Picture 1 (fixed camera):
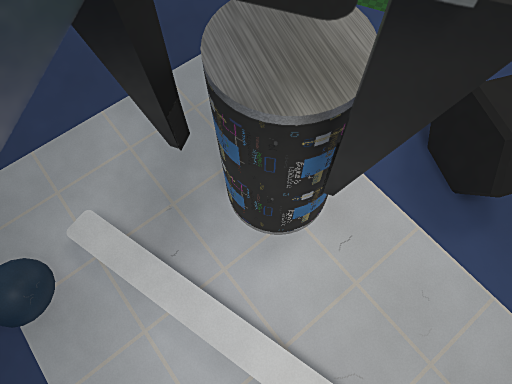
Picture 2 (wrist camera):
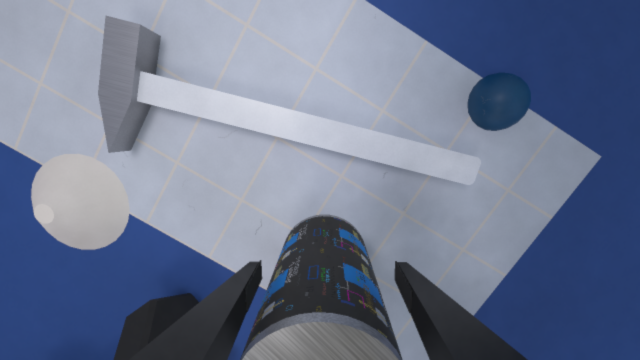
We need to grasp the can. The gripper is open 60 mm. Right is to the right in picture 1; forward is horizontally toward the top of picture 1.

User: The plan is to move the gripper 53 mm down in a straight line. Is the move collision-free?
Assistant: Yes
